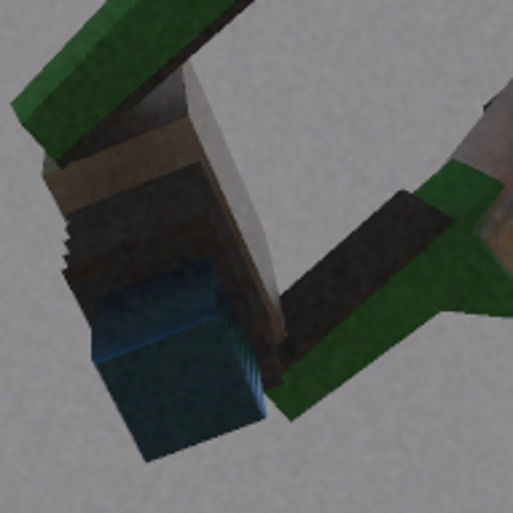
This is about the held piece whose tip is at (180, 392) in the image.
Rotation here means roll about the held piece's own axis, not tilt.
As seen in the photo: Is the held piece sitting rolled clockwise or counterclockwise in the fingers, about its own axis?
Clockwise

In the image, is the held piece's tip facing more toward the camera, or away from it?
Toward

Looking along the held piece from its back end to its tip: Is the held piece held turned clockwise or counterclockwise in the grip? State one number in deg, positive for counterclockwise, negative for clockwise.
16

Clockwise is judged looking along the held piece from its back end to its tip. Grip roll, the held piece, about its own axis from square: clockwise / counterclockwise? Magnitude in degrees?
Counterclockwise, 16°
